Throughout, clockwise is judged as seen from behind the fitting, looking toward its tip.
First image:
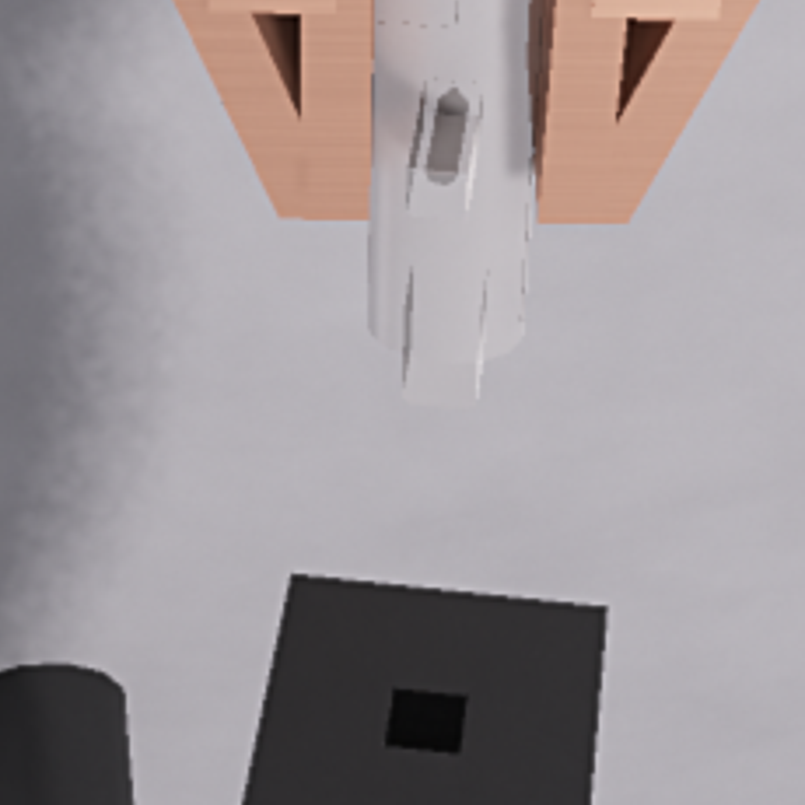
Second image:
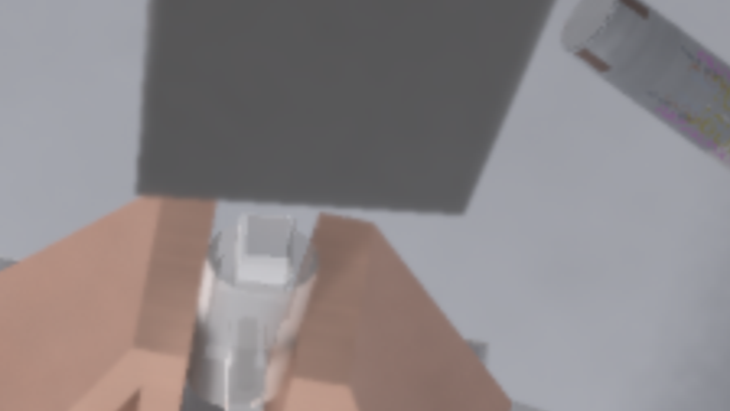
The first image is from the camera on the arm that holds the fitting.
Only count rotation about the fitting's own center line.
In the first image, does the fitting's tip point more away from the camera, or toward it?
Away
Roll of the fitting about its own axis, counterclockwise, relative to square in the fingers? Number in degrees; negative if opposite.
-7
